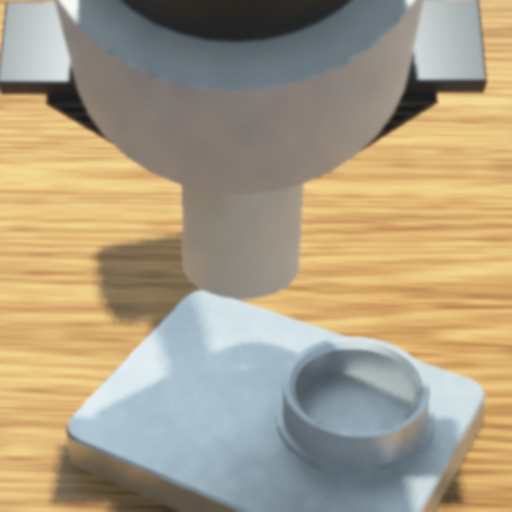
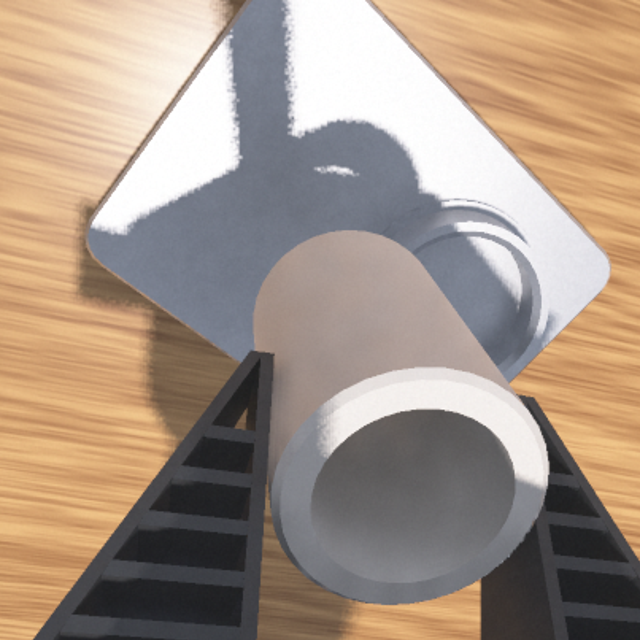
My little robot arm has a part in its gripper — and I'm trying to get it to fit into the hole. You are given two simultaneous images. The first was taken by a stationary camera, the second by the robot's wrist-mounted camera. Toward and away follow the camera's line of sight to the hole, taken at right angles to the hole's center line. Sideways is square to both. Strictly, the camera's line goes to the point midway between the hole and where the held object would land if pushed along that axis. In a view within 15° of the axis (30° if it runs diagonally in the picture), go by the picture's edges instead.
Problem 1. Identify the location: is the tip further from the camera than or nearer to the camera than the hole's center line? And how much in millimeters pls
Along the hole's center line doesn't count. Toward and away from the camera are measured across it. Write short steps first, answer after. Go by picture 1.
Picture 1: tip at (240, 262), hole at (356, 384)
Picture 2: tip at (348, 324), hole at (461, 314)
Let g be the gap along the axis, d the offset away from picture 1's camera, and s the offset to the right in picture 1
s ≈ -32.9 mm
In picture 1 it looks 31.0 mm out along the axis: 0.75 g + 0.66 d + 0.04 s = 31.0
In picture 2 it looks -9.7 mm out along the axis: 0.42 g - 0.58 d + 0.7 s = -9.7
Solving: g = 38.7 mm, d = 5.0 mm
So: 5.0 mm further
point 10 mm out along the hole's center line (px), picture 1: (357, 357)
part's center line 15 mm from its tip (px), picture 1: (241, 217)
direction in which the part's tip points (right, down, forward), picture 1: [-0.01, 0.87, 0.49]
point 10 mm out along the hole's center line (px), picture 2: (471, 330)
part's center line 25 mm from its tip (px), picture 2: (371, 387)
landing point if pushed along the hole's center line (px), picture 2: (328, 260)
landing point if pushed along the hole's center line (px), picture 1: (242, 369)
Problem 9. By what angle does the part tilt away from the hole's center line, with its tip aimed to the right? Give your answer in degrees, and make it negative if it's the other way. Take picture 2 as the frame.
-1
